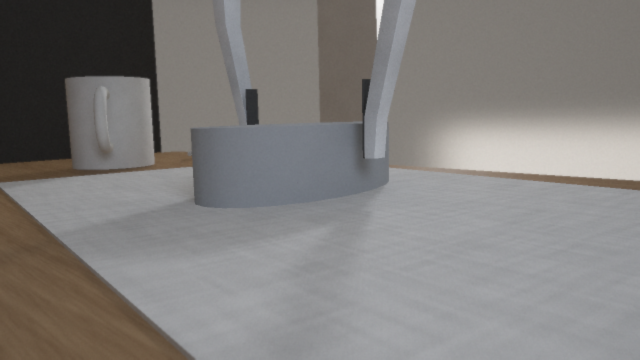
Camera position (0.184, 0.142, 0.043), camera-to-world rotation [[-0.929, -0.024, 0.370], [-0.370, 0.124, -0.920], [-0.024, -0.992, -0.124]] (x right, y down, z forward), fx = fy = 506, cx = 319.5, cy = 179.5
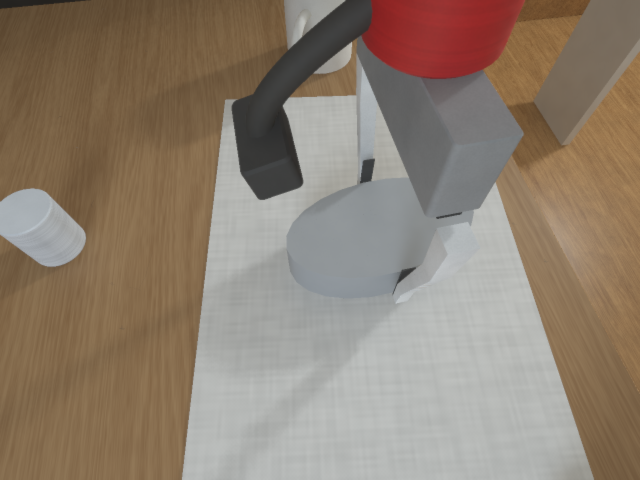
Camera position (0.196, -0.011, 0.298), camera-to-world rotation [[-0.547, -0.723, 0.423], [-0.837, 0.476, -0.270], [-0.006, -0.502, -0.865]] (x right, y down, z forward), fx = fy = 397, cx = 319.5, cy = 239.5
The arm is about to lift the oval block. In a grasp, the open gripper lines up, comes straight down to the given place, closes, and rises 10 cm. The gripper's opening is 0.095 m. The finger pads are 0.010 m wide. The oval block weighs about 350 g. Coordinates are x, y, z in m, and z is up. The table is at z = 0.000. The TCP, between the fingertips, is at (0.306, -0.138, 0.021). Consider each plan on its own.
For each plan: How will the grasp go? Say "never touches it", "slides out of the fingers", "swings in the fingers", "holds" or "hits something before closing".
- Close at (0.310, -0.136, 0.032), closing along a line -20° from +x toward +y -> holds
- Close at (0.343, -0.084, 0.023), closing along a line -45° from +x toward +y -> slides out of the fingers
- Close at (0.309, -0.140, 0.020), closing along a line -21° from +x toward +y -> holds
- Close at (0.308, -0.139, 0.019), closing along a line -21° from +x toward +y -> holds
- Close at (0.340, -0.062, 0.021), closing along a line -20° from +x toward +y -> never touches it
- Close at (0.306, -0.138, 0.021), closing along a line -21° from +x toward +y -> holds
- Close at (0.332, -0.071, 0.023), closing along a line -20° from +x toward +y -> slides out of the fingers
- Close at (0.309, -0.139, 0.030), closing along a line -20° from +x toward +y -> holds
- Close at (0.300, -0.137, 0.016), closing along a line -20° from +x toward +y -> hits something before closing
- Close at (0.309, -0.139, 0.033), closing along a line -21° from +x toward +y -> holds
